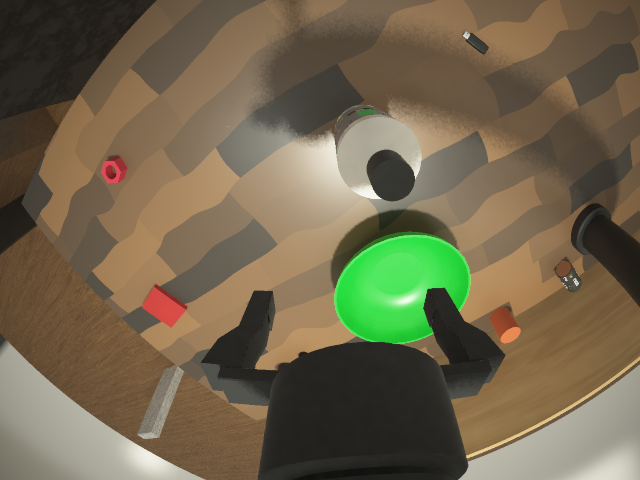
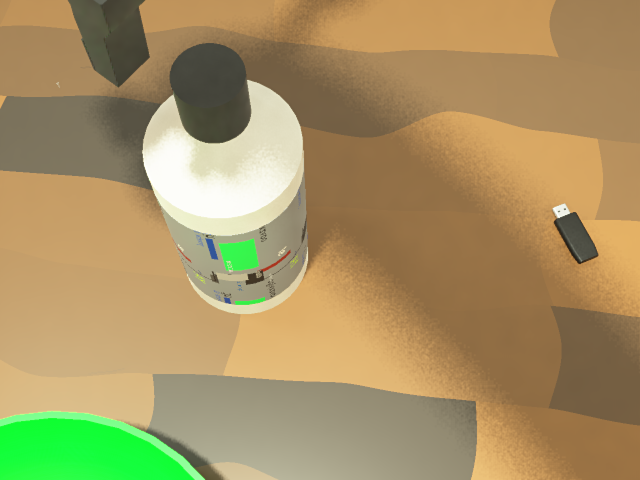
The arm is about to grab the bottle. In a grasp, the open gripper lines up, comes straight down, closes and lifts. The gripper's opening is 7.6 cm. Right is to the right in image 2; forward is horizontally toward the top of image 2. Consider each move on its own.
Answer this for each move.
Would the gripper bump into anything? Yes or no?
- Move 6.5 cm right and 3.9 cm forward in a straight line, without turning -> No
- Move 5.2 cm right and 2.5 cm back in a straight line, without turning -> No
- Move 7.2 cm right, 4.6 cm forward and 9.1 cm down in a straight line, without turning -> No
